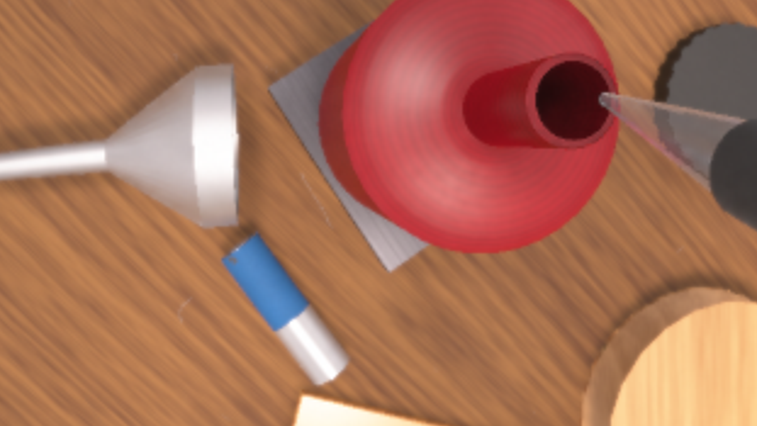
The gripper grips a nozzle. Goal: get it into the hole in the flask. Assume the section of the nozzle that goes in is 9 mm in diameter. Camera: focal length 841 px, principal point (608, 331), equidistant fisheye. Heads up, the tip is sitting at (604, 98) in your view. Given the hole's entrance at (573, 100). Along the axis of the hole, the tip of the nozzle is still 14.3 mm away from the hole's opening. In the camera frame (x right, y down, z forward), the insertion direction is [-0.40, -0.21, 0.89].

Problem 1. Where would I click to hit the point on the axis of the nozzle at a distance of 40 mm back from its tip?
(744, 164)
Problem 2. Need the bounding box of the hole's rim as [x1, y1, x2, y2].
[535, 60, 610, 140]
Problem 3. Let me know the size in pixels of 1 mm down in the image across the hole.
6.3
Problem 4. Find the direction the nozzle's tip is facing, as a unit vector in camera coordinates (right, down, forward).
[-0.35, -0.40, 0.84]
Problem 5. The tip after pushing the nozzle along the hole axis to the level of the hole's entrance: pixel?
(568, 102)
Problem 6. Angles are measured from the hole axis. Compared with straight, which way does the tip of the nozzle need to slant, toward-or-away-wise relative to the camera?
Toward the camera
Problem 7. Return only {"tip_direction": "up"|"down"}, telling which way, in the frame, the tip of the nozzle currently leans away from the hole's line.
{"tip_direction": "up"}
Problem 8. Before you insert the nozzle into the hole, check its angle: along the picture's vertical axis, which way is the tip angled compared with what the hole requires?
Up
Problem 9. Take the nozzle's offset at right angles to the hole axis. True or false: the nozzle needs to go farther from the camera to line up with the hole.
True
